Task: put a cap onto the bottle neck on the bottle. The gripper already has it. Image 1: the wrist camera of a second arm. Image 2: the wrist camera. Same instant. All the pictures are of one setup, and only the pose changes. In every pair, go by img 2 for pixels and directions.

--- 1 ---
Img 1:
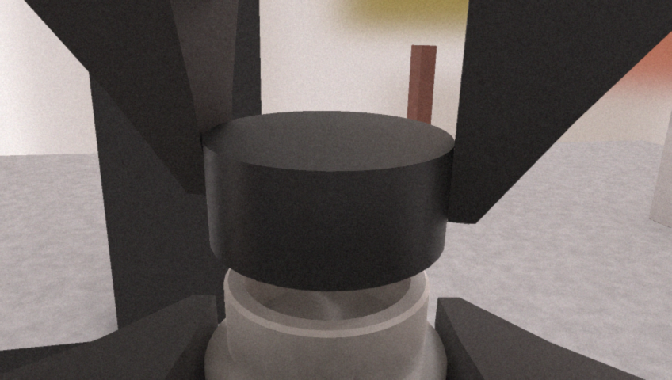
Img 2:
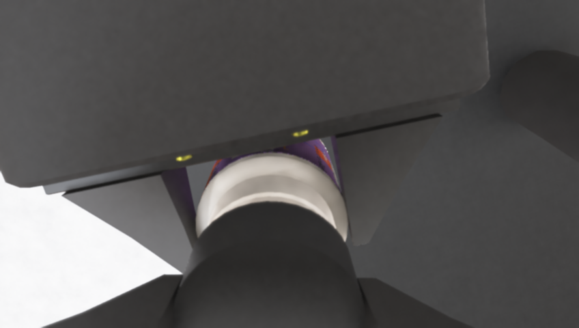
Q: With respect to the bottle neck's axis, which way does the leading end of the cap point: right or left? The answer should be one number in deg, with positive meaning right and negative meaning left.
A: 0
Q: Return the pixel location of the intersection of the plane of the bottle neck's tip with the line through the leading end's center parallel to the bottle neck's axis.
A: [271, 256]

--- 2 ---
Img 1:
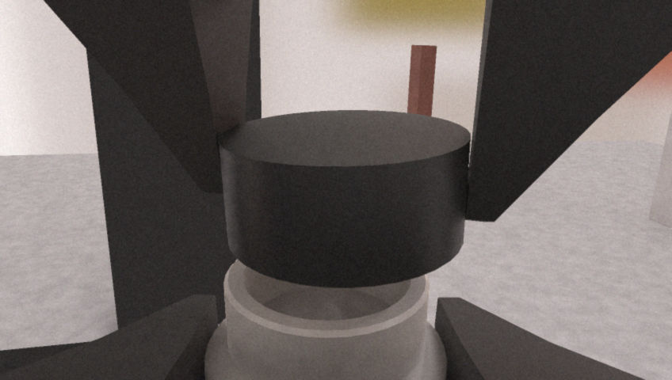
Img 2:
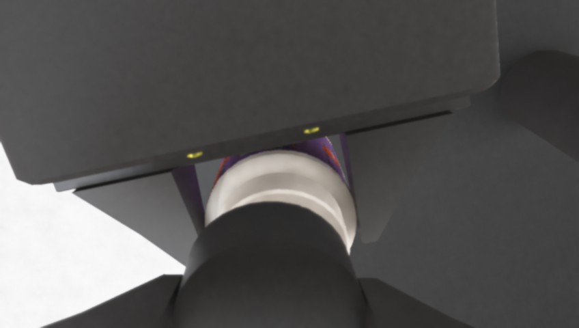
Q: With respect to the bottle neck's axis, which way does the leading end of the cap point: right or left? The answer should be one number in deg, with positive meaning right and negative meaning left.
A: -2
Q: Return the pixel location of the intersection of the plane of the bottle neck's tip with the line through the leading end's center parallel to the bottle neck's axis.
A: [269, 256]
